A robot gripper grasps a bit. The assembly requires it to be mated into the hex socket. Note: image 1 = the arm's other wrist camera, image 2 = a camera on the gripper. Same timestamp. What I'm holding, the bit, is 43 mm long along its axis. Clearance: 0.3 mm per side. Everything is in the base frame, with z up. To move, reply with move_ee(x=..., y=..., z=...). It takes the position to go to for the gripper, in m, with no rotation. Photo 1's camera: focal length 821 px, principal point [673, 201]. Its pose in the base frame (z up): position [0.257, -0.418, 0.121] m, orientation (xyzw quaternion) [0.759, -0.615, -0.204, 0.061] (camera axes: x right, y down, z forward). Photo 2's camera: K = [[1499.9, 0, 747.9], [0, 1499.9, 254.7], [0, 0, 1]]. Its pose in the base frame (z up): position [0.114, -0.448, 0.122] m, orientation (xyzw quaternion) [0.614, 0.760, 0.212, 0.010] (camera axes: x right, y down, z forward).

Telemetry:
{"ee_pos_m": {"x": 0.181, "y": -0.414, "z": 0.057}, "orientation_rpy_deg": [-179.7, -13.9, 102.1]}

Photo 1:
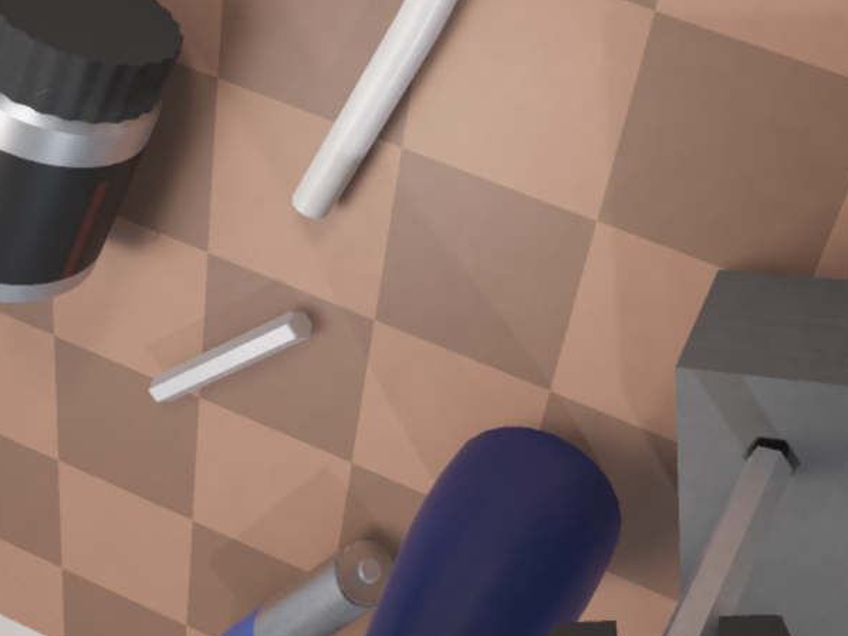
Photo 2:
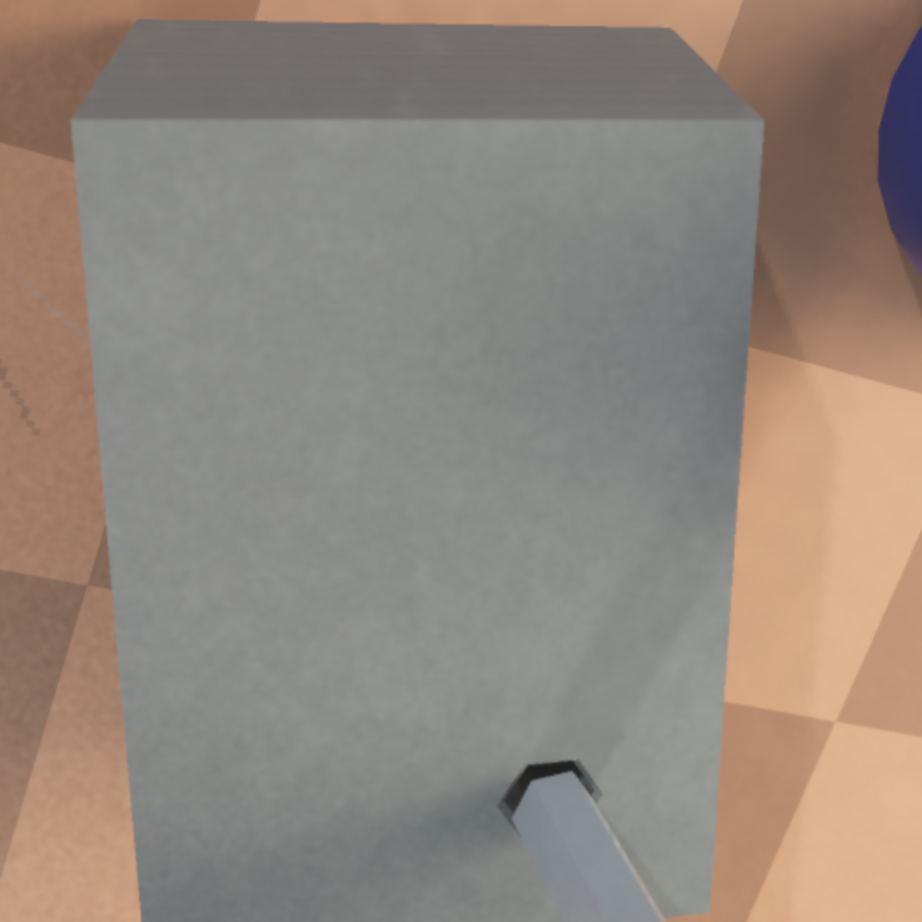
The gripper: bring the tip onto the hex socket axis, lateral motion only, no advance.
move_ee(x=0.181, y=-0.414, z=0.057)
